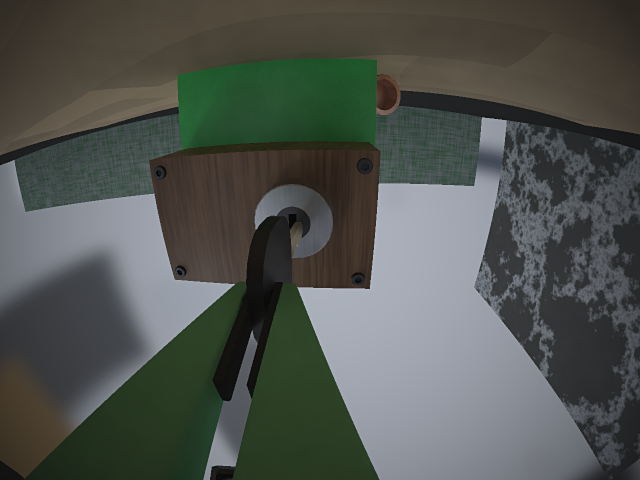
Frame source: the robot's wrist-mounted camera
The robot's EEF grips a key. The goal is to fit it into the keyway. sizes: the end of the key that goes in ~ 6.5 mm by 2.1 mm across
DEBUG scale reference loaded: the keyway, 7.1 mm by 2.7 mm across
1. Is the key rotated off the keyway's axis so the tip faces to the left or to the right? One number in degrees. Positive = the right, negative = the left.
4
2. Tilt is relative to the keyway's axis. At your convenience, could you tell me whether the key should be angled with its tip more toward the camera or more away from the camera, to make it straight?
Toward
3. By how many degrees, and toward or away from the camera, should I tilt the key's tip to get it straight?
4 degrees, toward the camera.
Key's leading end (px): (299, 228)
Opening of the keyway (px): (292, 223)
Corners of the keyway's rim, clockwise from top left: (288, 213), (296, 213), (297, 232), (289, 232)
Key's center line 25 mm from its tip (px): (285, 257)
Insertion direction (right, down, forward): [0.05, -0.43, 0.90]
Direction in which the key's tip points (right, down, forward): [0.09, -0.34, 0.94]
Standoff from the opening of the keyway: 1.4 mm
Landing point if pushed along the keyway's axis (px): (300, 227)
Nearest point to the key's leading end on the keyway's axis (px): (292, 225)
